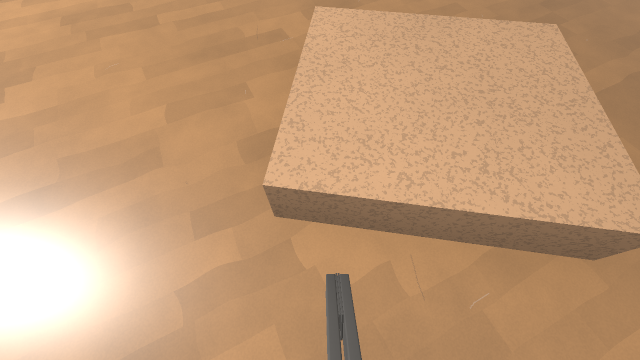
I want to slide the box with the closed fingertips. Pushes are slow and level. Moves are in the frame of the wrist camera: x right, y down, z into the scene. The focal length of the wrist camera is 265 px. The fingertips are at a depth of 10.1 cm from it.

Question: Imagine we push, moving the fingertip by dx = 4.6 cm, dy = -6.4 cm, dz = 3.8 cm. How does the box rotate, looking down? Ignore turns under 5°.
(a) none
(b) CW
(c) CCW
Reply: a
